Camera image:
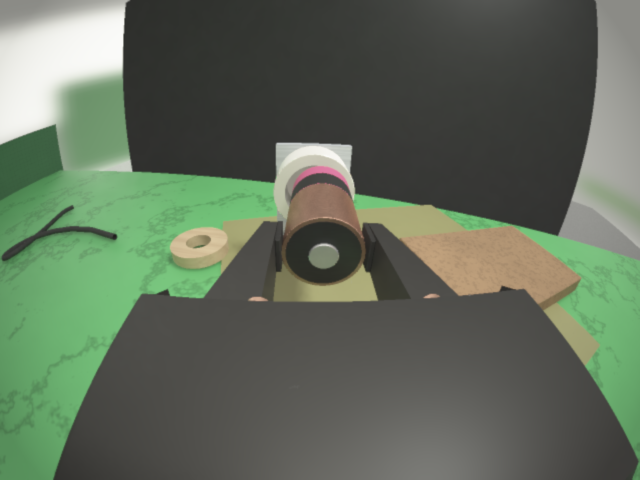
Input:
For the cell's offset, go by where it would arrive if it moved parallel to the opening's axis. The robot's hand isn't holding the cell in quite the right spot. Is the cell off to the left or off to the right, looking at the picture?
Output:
It's off to the right.
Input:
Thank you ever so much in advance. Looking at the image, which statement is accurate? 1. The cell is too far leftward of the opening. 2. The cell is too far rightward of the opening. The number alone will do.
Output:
2
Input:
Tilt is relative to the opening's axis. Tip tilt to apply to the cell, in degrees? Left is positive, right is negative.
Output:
+3°
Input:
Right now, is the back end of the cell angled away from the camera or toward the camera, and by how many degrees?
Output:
Away from the camera, 3 degrees
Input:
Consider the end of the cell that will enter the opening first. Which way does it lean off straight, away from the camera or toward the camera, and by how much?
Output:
Toward the camera, 3°
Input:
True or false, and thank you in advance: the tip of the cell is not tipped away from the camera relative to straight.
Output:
True
